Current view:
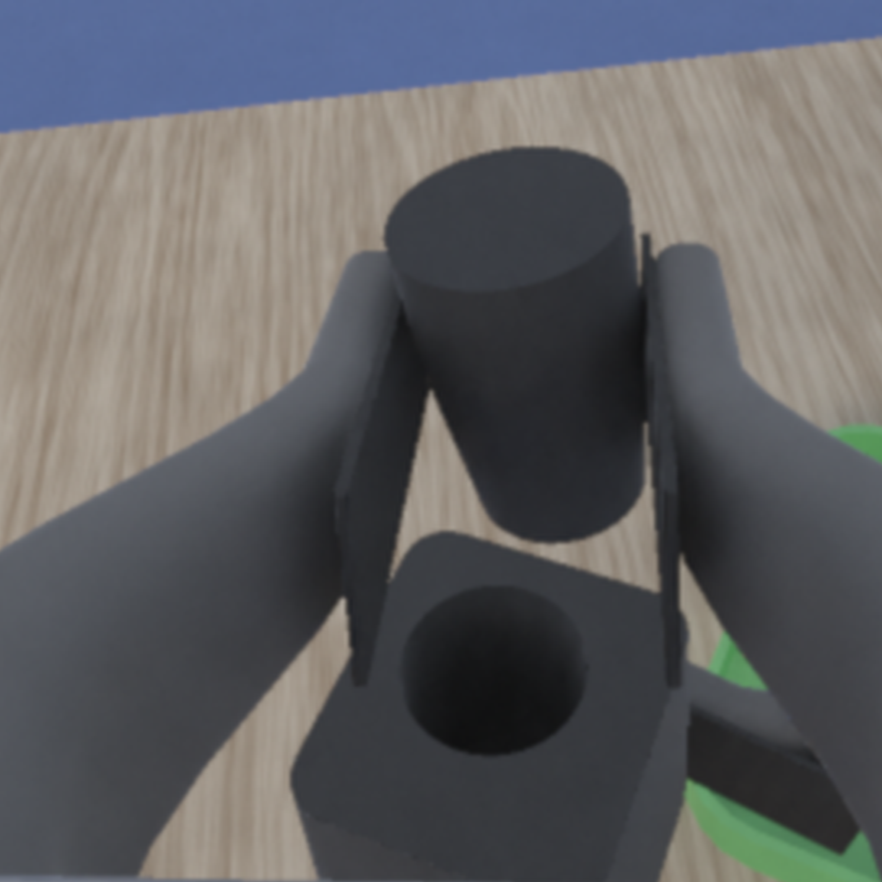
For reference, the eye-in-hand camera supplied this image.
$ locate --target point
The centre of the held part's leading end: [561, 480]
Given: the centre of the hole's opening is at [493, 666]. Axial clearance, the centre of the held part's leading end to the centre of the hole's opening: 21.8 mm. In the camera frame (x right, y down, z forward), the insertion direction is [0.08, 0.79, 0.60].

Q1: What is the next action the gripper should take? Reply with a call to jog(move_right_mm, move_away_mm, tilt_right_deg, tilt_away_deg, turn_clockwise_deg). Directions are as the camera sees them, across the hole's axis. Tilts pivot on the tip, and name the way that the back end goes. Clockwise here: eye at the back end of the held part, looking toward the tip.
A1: jog(-6.4, -0.1, 6, -7, 0)

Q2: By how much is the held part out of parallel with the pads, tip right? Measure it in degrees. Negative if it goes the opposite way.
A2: +6
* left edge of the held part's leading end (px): [479, 493]
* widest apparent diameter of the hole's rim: 189 px
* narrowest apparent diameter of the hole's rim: 169 px
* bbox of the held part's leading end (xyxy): [479, 421, 645, 543]
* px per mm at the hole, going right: 12.6
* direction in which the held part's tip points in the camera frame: [0.19, 0.85, 0.50]
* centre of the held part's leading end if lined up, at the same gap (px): [471, 489]
